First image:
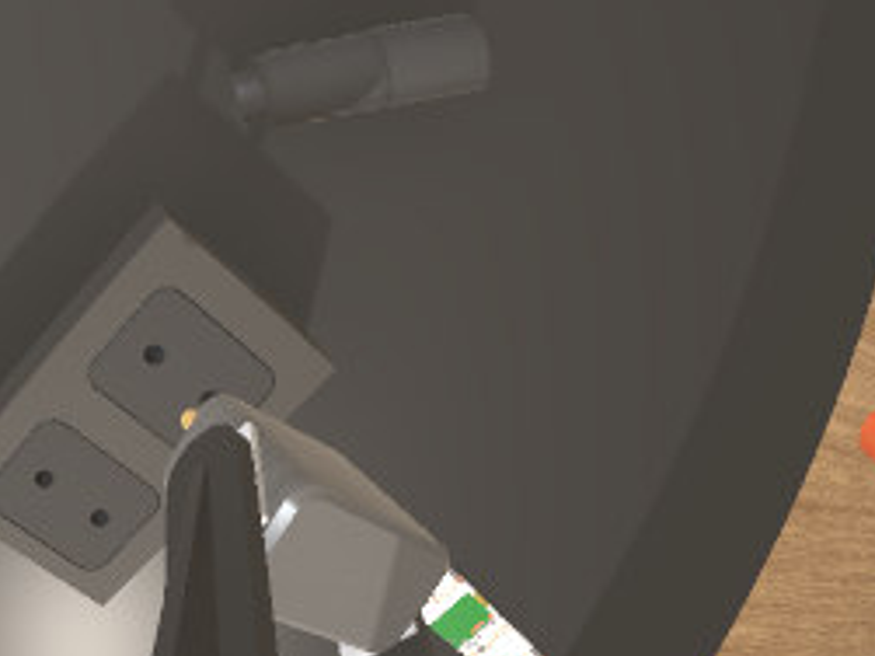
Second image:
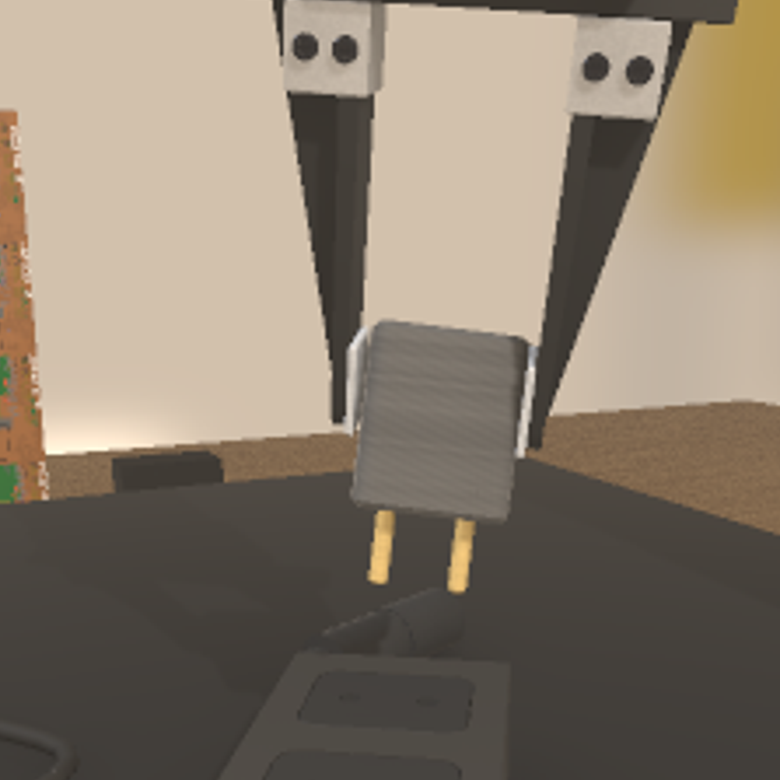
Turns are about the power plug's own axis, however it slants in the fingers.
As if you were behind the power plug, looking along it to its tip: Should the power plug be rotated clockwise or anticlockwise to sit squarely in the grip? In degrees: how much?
clockwise, 10°
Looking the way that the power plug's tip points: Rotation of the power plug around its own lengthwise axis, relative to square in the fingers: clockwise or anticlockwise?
anticlockwise
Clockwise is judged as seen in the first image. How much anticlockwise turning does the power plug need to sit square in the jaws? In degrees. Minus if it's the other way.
-10
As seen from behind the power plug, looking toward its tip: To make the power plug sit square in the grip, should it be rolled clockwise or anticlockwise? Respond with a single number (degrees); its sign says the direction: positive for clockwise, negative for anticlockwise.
10
